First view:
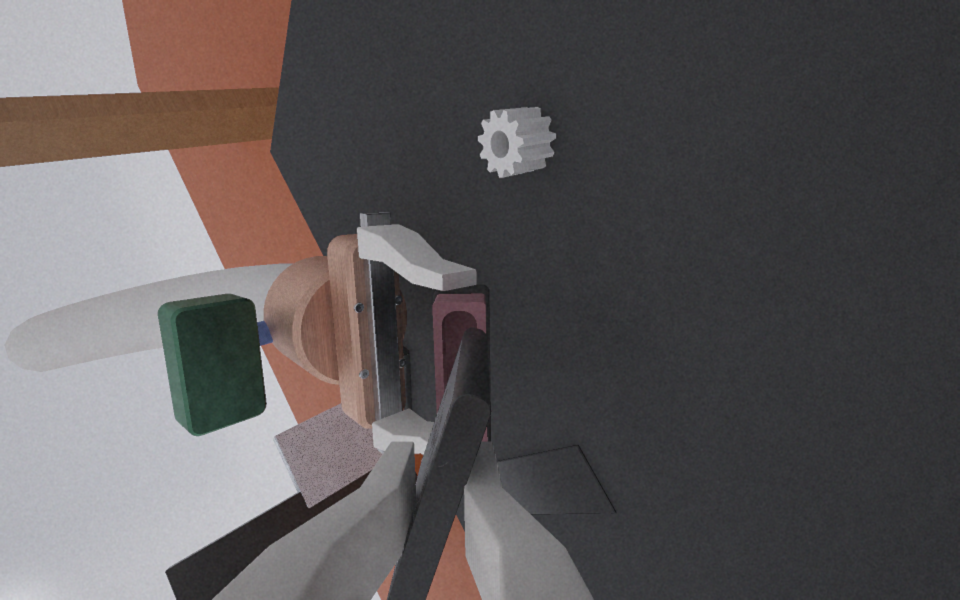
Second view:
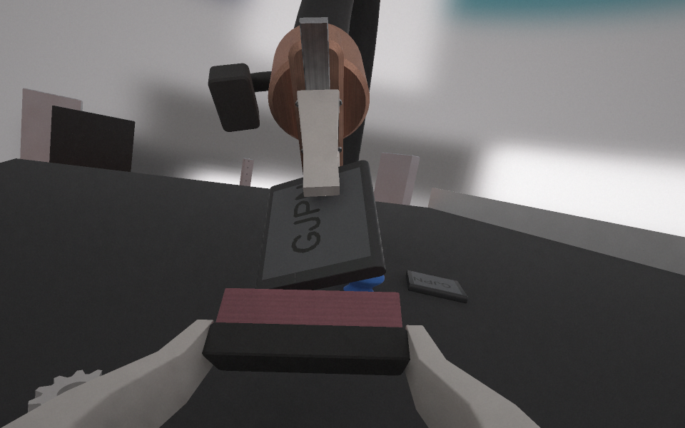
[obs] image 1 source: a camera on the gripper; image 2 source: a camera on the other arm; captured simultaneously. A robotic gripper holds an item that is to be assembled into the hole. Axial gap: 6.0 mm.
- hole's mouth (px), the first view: x=461, y=390
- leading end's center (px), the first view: x=453, y=401
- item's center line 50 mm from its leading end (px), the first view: x=441, y=481
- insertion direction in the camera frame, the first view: [0.02, -0.23, 0.97]
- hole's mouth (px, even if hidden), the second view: x=313, y=300
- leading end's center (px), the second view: x=318, y=284
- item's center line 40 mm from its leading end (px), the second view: x=318, y=209
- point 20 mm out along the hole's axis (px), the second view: x=317, y=257
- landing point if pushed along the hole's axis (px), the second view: x=317, y=298
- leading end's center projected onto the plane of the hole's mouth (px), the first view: x=454, y=394

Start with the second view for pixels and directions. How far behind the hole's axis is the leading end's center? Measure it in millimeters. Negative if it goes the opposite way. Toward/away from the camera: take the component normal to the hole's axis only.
-2.5

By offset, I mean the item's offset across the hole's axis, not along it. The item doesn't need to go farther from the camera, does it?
Yes, it does.

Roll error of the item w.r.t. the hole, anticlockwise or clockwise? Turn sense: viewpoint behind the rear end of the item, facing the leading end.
clockwise

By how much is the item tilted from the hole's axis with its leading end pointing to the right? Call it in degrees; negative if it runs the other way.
4

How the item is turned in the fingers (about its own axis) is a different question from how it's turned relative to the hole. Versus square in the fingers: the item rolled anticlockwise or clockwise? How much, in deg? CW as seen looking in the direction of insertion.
clockwise, 19 degrees

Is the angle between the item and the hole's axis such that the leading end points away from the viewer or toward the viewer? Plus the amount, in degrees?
toward, 1 degree

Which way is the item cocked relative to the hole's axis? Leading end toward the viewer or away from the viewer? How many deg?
toward, 1 degree
